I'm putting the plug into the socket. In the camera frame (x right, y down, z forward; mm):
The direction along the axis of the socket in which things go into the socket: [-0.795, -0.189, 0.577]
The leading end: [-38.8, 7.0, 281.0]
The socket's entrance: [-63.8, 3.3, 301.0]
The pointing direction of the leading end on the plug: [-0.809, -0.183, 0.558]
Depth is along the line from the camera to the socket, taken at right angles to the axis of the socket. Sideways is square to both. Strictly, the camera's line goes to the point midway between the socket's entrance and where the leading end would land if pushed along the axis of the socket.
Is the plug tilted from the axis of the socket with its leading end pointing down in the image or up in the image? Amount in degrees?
0.6° down
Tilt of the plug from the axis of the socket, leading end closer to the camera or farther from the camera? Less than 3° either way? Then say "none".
none
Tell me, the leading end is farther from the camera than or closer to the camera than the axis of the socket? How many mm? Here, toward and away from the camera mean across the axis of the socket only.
2.0 mm closer
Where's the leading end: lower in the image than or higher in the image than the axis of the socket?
Higher
